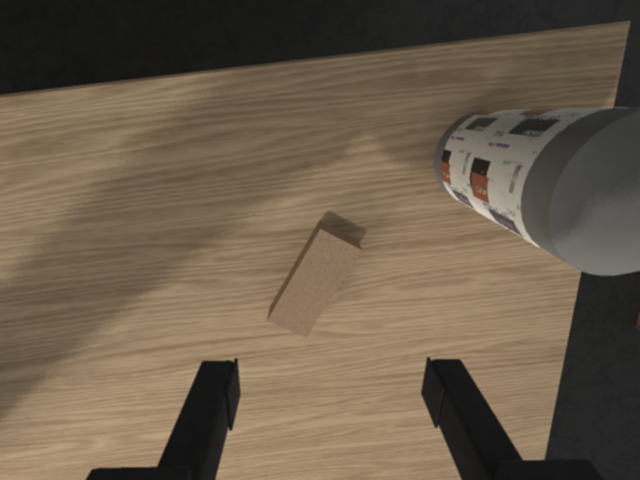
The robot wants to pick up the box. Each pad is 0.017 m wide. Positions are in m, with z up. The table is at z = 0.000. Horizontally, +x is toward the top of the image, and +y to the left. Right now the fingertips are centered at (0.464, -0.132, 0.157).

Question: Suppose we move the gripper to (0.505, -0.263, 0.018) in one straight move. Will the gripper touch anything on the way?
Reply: Yes

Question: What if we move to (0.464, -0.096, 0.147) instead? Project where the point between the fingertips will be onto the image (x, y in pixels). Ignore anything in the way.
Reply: (238, 358)

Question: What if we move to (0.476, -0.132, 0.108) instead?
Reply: (325, 282)

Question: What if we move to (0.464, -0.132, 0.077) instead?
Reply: (323, 275)

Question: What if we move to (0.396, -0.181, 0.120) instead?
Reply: (414, 418)

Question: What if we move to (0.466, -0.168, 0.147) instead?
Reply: (420, 350)

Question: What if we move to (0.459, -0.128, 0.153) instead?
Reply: (320, 377)

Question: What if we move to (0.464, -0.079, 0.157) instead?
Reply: (187, 379)

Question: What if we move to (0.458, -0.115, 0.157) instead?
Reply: (285, 390)
